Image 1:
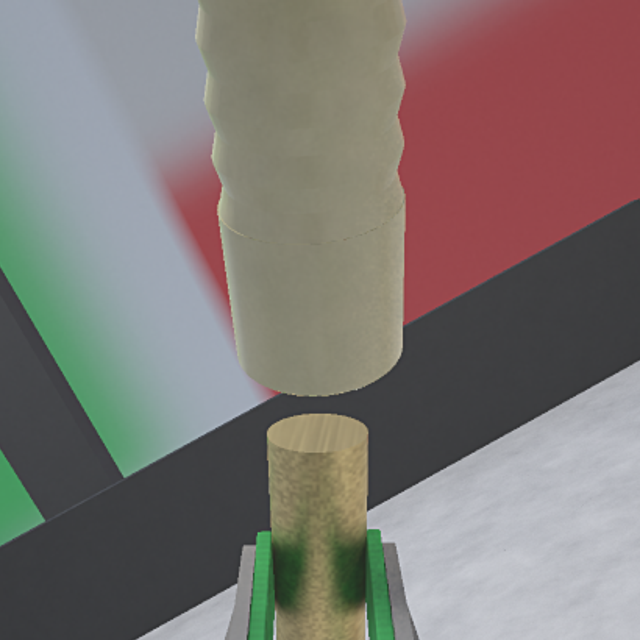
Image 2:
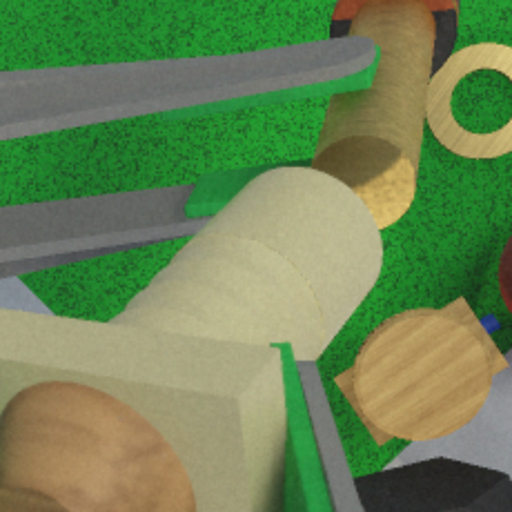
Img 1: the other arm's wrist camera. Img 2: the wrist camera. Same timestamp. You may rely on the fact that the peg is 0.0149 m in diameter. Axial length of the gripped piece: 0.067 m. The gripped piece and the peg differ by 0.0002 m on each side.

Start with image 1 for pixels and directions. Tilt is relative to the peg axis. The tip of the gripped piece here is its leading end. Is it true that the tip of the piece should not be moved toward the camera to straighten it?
No
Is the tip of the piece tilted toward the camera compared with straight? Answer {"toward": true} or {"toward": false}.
{"toward": false}
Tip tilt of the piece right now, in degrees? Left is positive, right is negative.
-2°
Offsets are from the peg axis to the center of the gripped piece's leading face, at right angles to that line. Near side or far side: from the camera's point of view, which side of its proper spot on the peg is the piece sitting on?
Near side
